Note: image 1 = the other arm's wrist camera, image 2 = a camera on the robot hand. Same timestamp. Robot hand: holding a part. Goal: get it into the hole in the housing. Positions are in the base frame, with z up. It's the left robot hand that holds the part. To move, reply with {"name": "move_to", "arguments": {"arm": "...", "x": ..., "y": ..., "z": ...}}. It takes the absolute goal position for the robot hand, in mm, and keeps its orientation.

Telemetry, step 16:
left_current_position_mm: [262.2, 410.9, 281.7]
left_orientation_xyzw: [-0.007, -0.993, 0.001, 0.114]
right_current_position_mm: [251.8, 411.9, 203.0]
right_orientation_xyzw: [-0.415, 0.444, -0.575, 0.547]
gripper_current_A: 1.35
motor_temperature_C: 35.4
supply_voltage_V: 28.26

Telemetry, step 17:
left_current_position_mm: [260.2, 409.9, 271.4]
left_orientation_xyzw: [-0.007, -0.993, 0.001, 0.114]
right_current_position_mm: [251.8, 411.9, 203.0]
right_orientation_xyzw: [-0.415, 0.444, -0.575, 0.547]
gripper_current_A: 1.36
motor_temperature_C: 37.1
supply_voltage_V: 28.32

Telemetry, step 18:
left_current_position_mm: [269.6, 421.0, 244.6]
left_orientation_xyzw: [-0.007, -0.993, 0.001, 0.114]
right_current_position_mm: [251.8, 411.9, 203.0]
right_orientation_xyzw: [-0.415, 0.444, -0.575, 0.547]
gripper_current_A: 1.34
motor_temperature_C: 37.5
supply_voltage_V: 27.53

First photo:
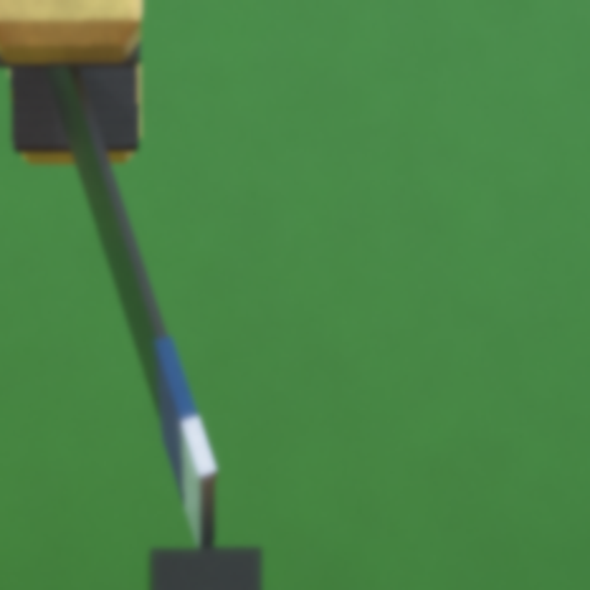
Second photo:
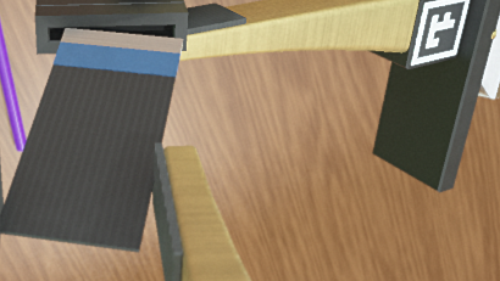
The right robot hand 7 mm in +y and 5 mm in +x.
{"name": "move_to", "arguments": {"arm": "right", "x": 256.8, "y": 418.9, "z": 203.0}}
